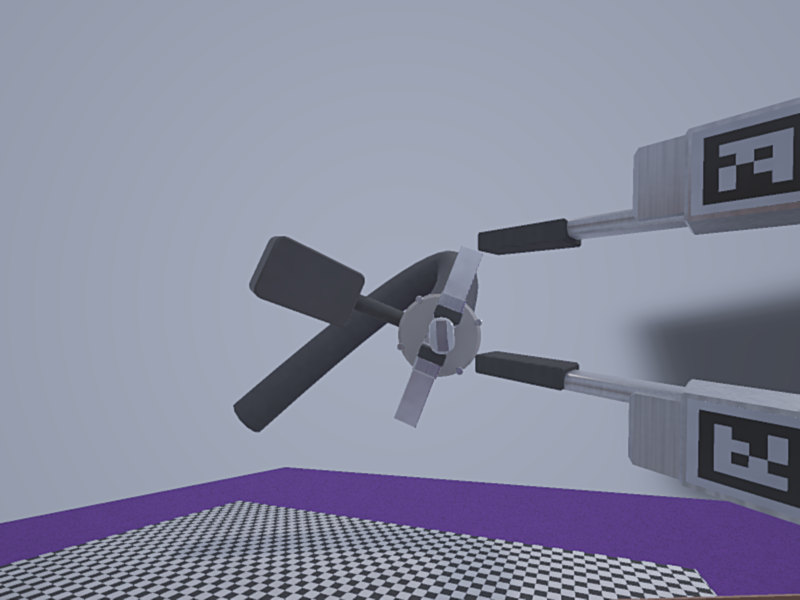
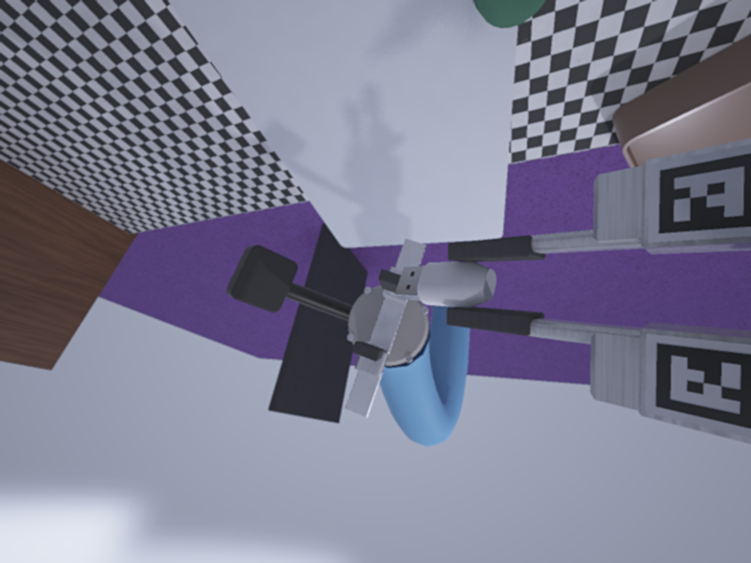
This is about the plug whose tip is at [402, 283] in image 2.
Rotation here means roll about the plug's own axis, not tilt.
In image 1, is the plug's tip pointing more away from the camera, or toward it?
Toward

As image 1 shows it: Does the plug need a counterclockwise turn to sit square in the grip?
No

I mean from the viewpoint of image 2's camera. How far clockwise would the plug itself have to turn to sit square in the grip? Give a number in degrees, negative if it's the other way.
-24.7

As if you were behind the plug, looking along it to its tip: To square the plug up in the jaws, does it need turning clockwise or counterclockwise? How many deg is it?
24.7 degrees counterclockwise
